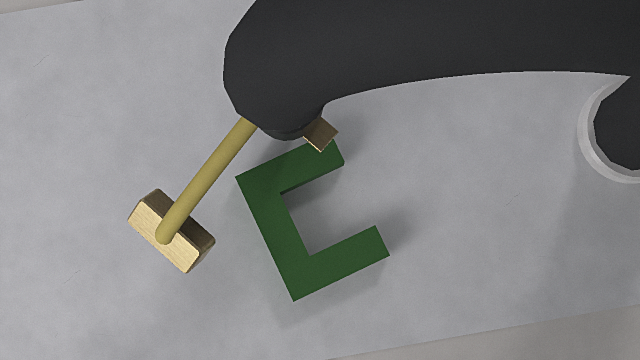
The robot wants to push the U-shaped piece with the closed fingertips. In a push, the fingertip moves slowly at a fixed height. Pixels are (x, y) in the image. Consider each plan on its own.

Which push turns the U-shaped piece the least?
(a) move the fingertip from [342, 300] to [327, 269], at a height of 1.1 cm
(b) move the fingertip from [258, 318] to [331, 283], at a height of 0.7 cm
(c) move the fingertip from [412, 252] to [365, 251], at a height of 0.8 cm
(a)

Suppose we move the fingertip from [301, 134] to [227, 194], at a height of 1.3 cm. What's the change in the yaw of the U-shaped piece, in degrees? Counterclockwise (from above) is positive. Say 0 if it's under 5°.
11

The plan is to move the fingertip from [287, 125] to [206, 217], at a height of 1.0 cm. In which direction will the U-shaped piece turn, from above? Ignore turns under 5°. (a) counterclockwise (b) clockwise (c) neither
a

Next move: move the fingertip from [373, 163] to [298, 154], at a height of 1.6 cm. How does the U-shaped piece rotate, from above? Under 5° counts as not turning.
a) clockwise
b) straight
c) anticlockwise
c

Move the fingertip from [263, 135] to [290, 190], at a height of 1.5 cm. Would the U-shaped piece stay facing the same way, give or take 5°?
Yes

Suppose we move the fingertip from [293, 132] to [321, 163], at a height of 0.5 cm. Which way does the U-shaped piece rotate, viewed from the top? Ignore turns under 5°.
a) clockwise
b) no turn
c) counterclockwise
a

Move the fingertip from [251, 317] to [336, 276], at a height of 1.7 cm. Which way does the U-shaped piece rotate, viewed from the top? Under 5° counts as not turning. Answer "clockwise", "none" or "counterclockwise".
counterclockwise

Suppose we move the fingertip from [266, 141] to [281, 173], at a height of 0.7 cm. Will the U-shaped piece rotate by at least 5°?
No.

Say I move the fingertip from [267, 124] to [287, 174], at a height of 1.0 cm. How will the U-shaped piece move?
It slides along with almost no turn.
